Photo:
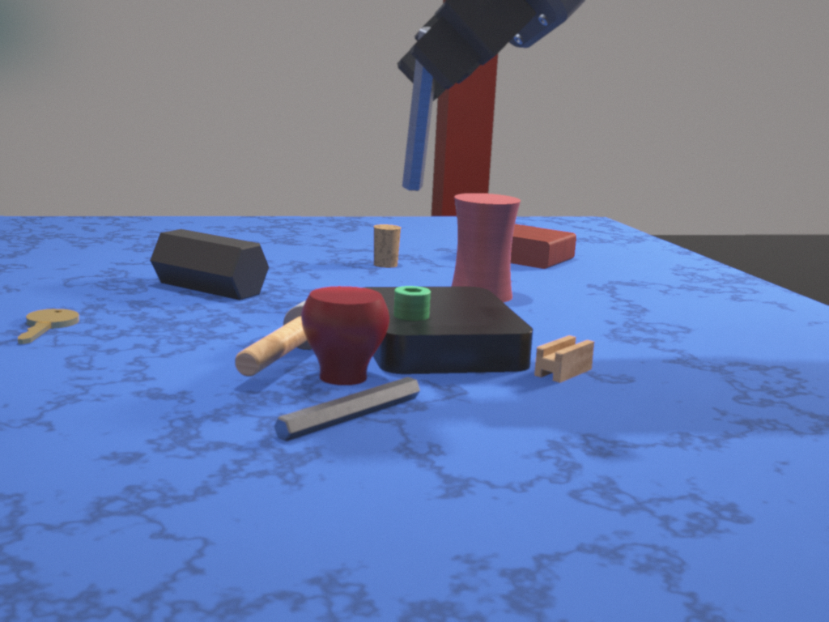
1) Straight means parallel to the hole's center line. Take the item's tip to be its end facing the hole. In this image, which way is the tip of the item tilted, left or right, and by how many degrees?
Left, 3 degrees
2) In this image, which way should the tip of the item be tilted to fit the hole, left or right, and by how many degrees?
Right, 3 degrees
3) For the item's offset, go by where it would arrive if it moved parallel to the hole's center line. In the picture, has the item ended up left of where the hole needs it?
Yes
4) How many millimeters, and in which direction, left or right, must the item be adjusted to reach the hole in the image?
2.7 mm, right
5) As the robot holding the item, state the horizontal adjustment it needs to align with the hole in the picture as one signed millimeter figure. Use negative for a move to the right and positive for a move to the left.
-2.7 mm
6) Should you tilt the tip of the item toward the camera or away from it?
toward
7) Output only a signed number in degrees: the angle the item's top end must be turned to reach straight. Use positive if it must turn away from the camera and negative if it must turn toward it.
14
